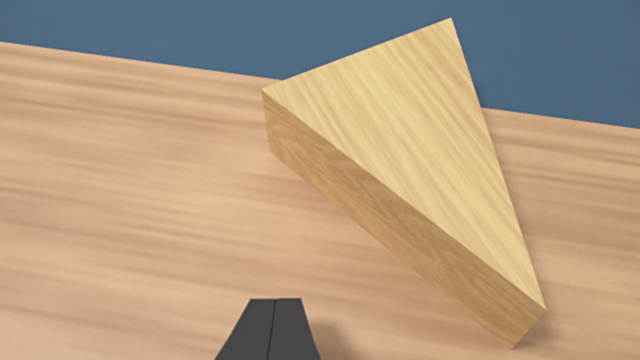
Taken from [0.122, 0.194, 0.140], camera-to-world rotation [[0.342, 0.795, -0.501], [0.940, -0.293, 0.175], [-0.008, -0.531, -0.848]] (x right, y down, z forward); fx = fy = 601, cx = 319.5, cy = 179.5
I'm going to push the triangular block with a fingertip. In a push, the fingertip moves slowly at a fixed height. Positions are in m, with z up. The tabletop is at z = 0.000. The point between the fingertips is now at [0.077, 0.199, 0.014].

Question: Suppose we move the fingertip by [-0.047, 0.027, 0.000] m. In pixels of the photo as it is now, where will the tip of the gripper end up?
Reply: [319, 121]

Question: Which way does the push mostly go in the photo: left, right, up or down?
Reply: up

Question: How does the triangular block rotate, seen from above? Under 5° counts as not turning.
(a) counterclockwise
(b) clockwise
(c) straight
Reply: b
